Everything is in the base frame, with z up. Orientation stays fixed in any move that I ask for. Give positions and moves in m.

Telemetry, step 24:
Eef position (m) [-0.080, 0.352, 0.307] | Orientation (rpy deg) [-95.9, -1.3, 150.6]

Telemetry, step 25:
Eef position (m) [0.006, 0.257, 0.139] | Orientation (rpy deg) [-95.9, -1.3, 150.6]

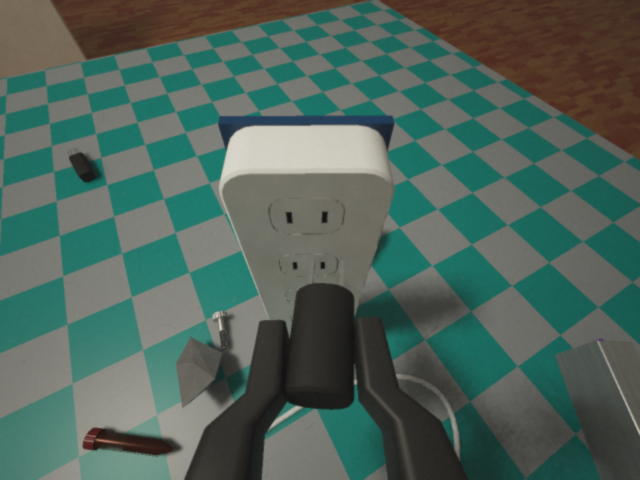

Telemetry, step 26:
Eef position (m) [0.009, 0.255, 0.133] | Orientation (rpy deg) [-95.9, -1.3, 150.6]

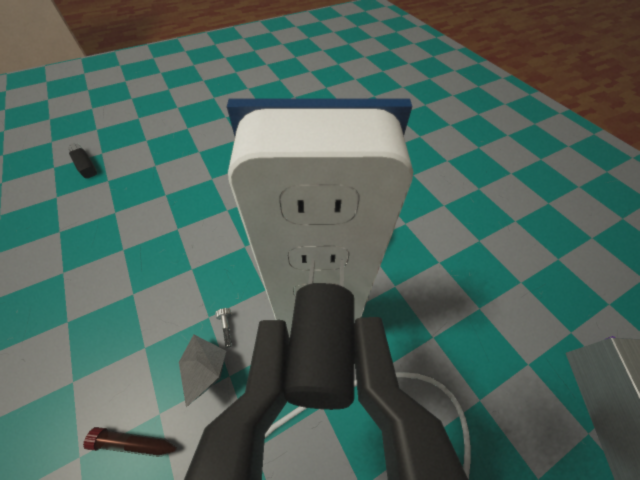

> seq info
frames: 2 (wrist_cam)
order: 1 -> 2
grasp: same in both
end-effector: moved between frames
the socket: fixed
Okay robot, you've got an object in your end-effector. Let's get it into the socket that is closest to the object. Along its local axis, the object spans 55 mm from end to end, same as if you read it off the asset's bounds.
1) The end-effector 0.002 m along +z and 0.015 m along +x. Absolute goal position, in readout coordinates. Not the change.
[0.024, 0.255, 0.135]
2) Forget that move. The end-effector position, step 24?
[-0.080, 0.352, 0.307]
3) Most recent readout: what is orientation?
[-95.9, -1.3, 150.6]
